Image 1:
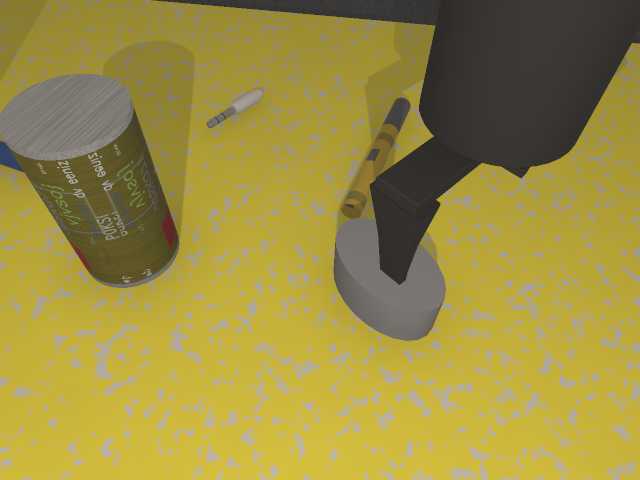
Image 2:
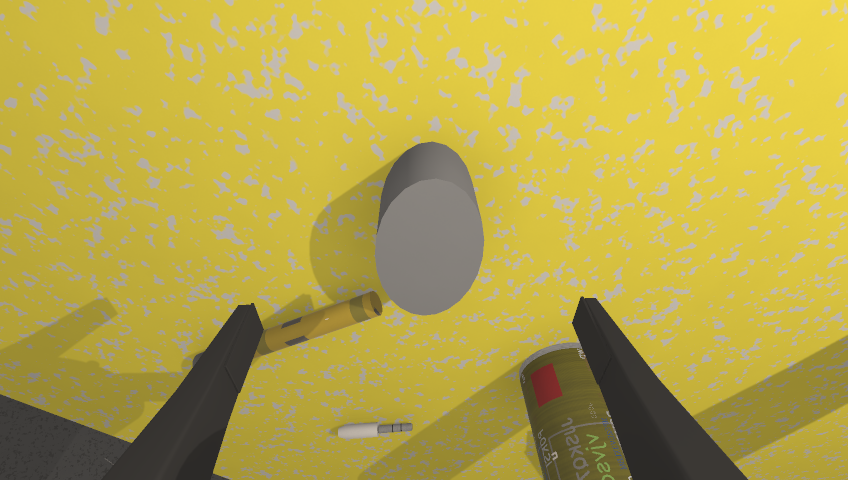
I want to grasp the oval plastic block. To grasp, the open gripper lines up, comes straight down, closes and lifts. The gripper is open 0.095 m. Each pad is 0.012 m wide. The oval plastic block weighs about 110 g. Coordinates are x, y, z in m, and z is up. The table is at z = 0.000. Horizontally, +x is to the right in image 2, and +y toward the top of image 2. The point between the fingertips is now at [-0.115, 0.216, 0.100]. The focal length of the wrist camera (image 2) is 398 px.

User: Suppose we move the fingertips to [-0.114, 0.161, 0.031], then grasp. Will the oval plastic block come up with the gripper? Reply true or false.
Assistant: true

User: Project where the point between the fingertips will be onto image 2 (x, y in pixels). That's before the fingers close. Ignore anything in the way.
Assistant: [420, 284]

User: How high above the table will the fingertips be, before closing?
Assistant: 0.031 m

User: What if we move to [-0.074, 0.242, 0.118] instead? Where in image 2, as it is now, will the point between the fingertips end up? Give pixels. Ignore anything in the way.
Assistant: [600, 289]

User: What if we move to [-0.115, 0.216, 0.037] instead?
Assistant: [416, 201]

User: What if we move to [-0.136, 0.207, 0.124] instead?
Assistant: [341, 406]

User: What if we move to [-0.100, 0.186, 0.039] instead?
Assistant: [449, 258]

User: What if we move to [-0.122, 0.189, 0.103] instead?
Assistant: [397, 376]

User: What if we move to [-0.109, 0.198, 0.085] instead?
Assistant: [433, 315]

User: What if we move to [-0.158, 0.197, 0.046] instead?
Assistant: [317, 251]
